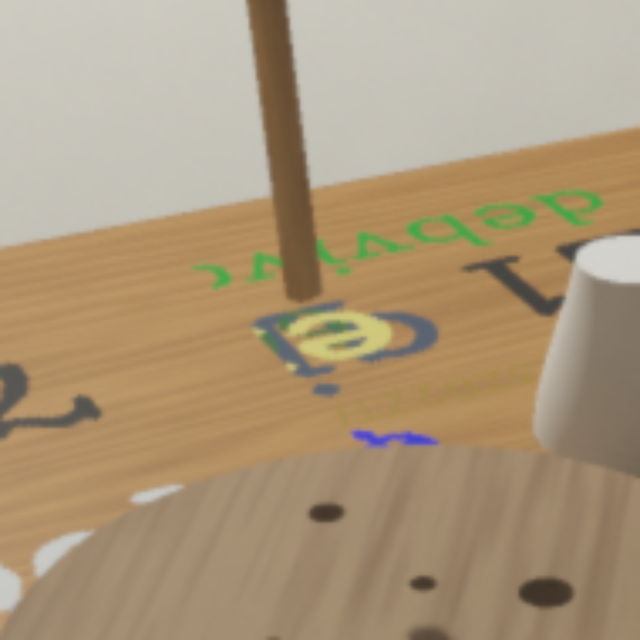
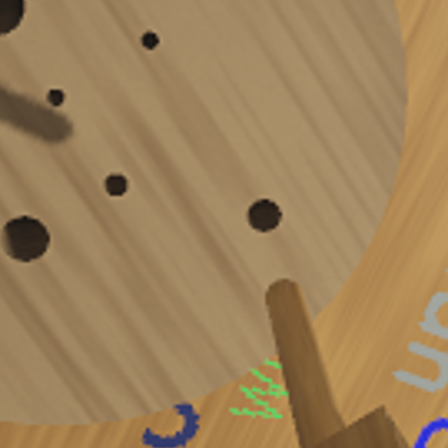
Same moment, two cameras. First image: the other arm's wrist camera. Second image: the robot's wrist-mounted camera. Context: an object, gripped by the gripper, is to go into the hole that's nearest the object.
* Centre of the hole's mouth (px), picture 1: (326,512)
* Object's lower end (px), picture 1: (304,294)
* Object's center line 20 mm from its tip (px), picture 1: (283,135)
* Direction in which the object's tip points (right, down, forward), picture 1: [0.05, 0.87, 0.49]
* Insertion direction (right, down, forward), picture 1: [-0.02, 0.91, 0.42]
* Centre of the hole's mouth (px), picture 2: (264,215)
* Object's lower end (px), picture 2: (284,296)
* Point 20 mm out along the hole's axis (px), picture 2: (277,279)
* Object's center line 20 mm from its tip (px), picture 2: (302,364)
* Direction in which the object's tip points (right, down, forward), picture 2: [-0.06, -0.19, 0.98]
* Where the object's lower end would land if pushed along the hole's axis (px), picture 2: (263,198)
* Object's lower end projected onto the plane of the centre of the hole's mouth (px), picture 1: (313,520)

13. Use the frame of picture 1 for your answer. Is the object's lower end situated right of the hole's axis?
No

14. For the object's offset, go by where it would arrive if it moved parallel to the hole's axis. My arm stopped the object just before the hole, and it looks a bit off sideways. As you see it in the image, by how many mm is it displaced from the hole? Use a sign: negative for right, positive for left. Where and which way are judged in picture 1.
+1.6 mm

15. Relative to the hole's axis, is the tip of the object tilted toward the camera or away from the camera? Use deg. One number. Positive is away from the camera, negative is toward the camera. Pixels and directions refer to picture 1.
4

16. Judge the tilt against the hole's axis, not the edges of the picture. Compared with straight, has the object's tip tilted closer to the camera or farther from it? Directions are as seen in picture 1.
Farther from the camera.

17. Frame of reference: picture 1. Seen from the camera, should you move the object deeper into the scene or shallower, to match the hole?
Deeper

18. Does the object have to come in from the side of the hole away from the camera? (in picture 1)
No

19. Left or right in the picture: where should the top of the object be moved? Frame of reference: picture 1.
Right

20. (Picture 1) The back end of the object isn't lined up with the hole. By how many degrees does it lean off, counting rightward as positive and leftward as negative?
-4°
